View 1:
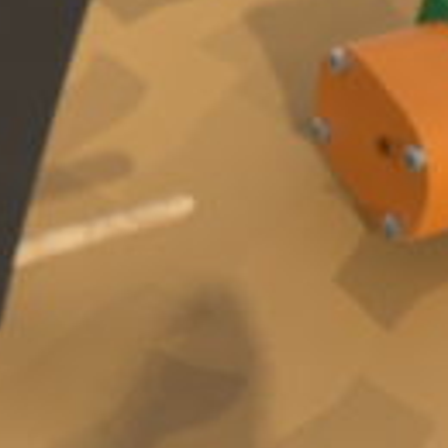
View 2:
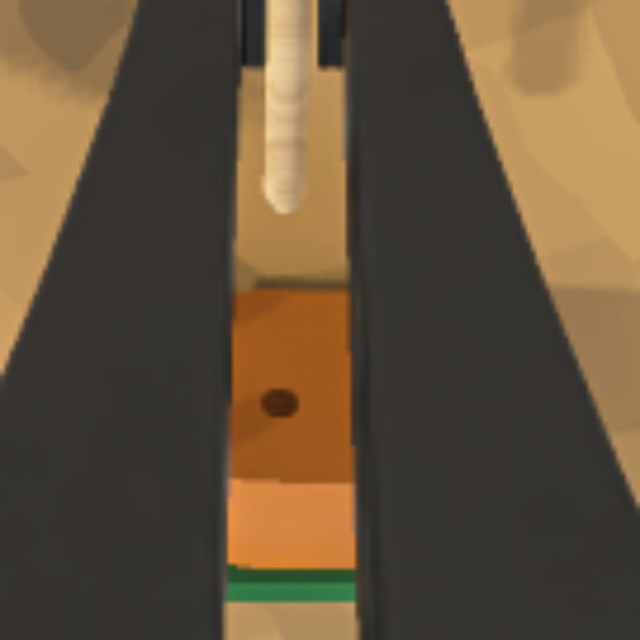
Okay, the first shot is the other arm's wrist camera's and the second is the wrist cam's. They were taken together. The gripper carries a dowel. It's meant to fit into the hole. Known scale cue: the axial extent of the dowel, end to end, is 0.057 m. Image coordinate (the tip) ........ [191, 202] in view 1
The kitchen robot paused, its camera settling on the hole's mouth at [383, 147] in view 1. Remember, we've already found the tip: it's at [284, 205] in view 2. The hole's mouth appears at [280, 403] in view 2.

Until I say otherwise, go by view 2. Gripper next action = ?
It's lined up and straight, so guide it straight in.
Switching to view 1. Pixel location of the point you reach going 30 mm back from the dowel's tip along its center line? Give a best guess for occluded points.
[26, 249]
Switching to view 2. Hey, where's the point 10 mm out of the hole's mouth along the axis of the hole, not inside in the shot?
[281, 357]
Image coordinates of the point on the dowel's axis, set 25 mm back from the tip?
[289, 40]
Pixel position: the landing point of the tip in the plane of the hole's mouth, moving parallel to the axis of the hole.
[280, 403]
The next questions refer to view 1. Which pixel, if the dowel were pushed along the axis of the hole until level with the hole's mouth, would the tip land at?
[383, 147]
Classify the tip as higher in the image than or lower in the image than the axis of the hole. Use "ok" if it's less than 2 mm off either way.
ok
